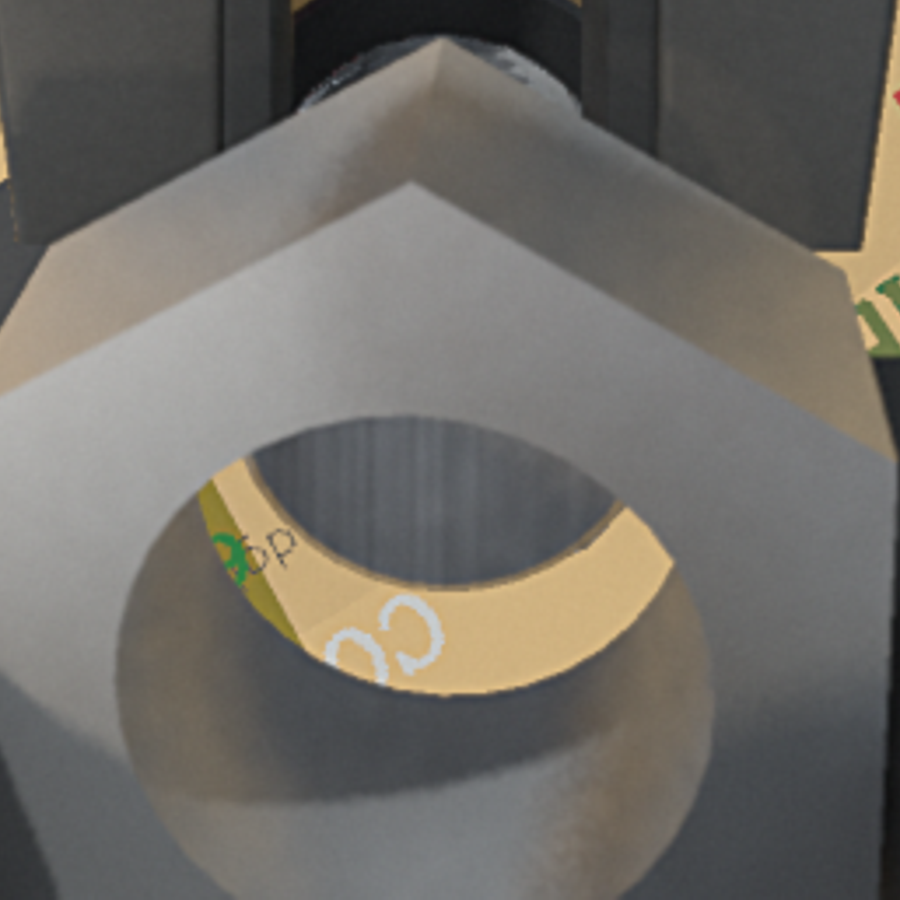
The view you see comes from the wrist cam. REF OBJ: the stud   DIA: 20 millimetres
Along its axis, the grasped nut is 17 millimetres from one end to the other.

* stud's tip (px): (446, 383)
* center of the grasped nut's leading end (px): (441, 467)
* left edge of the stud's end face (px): (236, 387)
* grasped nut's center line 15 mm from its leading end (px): (415, 663)
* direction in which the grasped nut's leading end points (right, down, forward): [0.09, -0.21, 0.97]
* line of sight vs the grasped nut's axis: 27°
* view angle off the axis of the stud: 18°
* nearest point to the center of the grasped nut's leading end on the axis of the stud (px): (447, 421)
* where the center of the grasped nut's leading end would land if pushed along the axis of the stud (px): (440, 426)
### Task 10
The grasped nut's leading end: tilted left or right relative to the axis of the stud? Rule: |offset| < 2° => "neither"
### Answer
right
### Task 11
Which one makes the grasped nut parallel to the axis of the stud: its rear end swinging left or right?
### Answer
right
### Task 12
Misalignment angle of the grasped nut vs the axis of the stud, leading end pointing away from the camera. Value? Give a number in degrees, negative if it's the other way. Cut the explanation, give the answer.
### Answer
-6
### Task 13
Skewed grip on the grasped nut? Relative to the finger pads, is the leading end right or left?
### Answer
right
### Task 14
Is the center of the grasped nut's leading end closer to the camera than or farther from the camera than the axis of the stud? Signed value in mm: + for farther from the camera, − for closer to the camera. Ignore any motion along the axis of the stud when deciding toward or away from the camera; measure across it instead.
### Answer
2
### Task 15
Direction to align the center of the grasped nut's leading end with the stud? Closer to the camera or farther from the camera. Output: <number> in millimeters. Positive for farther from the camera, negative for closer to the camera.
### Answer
-2
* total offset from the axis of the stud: 2 mm
